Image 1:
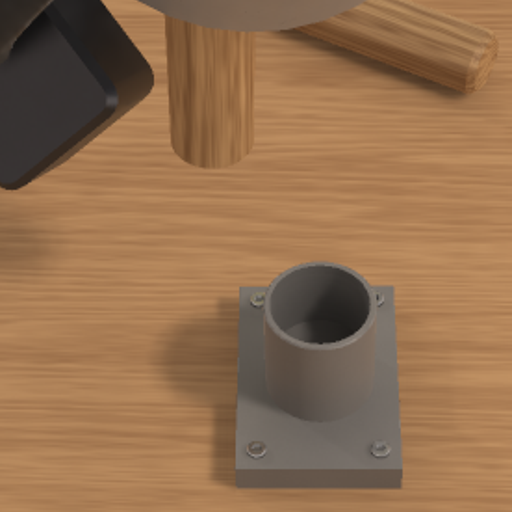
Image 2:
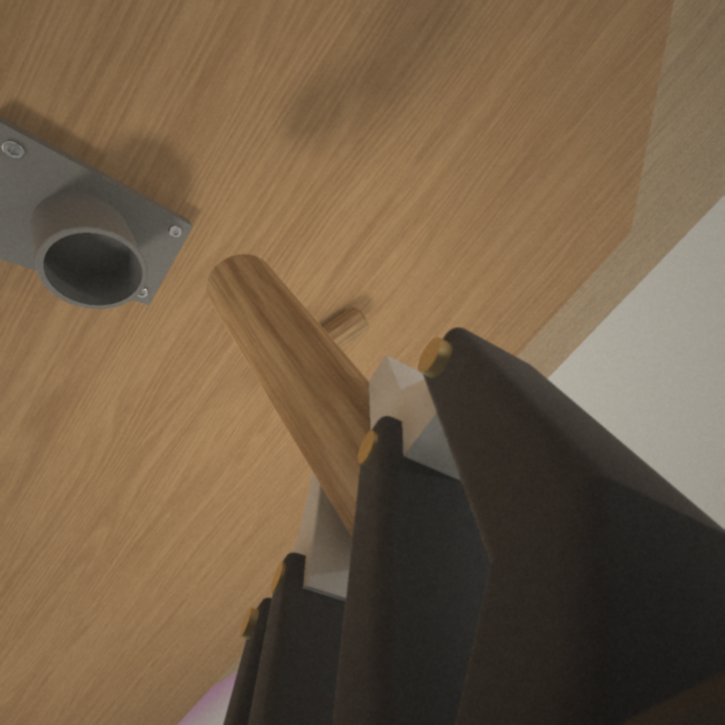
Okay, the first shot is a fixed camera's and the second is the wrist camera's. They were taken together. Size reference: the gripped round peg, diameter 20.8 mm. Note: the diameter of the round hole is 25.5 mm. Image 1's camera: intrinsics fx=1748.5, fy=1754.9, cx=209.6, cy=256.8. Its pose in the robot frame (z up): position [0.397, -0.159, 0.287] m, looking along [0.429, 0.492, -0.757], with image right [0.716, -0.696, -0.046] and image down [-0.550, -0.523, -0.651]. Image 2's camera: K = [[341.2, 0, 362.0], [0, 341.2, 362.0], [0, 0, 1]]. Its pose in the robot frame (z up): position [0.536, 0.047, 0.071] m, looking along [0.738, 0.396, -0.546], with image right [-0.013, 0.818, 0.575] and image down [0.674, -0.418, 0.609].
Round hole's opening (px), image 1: [319, 304]
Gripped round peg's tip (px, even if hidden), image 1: [212, 143]
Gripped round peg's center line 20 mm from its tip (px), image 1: [211, 84]
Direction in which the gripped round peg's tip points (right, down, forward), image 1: [0.02, 0.66, 0.75]
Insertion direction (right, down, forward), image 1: [0.05, 0.65, 0.76]
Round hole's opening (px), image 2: [96, 271]
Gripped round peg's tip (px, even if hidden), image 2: [239, 282]
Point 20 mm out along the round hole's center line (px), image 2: [106, 303]
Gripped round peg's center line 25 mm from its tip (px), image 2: [273, 329]
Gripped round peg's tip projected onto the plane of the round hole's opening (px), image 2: [204, 237]
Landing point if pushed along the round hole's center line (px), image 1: [218, 234]

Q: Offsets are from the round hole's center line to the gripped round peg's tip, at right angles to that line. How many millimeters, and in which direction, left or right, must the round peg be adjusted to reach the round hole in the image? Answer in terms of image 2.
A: 35 mm, left

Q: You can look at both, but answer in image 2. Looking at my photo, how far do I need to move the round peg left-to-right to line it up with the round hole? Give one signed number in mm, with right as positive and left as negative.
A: -35 mm

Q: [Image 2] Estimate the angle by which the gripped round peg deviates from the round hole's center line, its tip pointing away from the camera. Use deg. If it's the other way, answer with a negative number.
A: -1

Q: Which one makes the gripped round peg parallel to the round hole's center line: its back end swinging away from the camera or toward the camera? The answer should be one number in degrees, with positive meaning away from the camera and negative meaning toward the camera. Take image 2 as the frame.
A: -1

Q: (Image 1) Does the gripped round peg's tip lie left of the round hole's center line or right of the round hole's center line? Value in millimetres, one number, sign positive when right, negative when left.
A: -26

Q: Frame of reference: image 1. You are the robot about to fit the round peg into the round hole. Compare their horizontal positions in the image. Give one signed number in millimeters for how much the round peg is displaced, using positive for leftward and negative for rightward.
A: +26 mm
